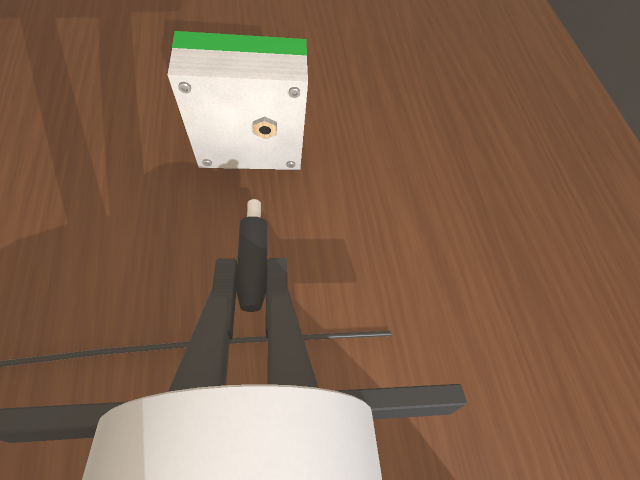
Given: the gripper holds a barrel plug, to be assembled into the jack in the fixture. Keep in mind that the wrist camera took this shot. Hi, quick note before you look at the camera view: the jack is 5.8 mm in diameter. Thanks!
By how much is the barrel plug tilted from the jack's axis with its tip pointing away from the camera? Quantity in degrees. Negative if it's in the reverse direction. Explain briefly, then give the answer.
If it were straight, the barrel plug would be seen about 59° from end-on
It's seen about 54° from end-on
Its rear end leans 59 - 54 = 5° towards the camera, so its tip points away from the camera
So: 5

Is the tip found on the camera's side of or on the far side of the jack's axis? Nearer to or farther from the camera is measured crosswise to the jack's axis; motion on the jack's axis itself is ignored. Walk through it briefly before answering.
Tip at [254, 201], jack at [265, 130]
Gap along the axis ≈ 41.8 mm
Pushed straight in, it lands at [256, 124]
Its miss has a component of 4.6 px towards the camera
Scale that way ≈ 1.49 px/mm
Offset = 4.6 / 1.49 = 3.1 mm
So: camera's side
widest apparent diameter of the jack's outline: 12 px
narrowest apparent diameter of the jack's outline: 8 px
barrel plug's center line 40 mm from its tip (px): [251, 291]
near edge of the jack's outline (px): [265, 125]
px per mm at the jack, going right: 2.1
